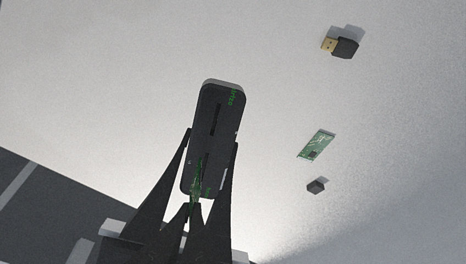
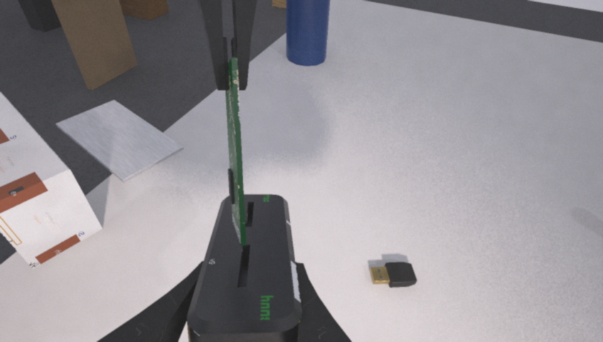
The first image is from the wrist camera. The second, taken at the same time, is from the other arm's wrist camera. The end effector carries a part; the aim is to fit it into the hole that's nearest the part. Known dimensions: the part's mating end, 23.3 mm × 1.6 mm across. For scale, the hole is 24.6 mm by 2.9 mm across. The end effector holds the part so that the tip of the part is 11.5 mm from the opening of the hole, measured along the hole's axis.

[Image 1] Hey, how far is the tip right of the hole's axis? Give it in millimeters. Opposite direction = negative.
-2
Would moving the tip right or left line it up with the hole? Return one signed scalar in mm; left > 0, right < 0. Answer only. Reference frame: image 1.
-2
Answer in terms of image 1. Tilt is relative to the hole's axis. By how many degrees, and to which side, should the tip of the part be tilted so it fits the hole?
2° to the left
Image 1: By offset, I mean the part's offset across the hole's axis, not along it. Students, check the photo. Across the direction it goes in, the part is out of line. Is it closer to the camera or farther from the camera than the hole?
Closer
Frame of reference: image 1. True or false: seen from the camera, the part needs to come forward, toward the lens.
False
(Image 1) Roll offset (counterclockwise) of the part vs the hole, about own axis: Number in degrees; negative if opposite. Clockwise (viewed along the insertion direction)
12
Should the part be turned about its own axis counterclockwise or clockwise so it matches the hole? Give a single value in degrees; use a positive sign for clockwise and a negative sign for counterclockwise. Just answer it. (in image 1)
12
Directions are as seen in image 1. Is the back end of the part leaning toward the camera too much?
Yes
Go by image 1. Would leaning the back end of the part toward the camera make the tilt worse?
Yes
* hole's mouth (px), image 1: [203, 167]
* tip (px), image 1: [200, 173]
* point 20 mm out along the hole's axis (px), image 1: [201, 181]
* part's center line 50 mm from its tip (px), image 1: [191, 207]
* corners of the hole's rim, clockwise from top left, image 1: [205, 152], [209, 153], [202, 181], [198, 180]
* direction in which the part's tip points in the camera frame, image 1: [-0.03, -0.21, 0.98]
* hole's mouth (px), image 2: [244, 263]
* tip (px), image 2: [238, 232]
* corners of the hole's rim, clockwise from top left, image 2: [242, 244], [250, 244], [246, 287], [237, 287]
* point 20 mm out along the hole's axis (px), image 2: [243, 211]
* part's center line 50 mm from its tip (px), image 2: [230, 77]
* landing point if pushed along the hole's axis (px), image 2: [239, 262]
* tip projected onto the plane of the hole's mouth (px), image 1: [201, 165]
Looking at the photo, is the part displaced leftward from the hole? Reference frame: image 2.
Yes
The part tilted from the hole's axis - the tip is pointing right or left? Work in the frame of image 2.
right
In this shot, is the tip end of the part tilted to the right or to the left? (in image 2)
It's tilted to the right.
